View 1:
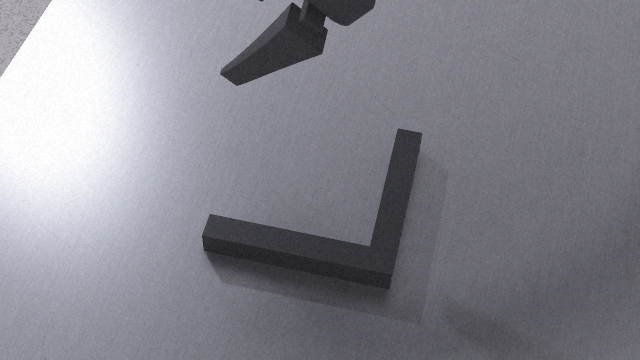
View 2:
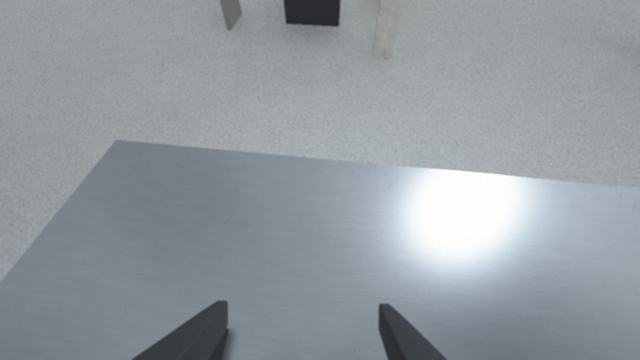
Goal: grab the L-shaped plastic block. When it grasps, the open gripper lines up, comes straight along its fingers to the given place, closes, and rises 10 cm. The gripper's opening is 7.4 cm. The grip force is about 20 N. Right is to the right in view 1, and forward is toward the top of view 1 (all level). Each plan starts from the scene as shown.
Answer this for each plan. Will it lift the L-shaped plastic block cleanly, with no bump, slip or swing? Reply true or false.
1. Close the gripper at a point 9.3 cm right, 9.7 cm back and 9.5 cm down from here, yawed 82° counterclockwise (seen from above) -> false
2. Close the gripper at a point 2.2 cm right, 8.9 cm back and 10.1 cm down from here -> true
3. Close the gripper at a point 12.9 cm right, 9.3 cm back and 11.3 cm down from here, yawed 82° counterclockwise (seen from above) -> false
